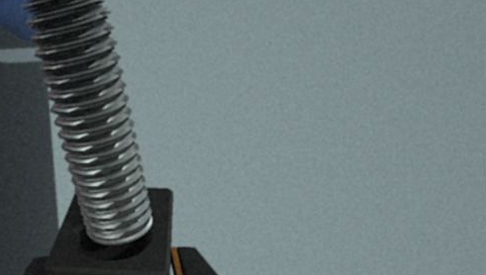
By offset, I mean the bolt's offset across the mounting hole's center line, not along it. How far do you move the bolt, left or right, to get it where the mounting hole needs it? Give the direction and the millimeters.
2.7 mm left

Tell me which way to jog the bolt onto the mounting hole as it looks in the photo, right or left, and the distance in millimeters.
Left, 2.7 millimeters

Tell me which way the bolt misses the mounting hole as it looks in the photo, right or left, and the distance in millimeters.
Right, 2.7 millimeters

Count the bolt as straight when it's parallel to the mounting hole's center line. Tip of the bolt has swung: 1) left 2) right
2

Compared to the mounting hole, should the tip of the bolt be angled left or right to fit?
Left.

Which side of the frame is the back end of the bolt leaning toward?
Left

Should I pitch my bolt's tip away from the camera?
Yes.

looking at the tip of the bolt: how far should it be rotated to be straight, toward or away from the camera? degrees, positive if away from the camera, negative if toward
+2°
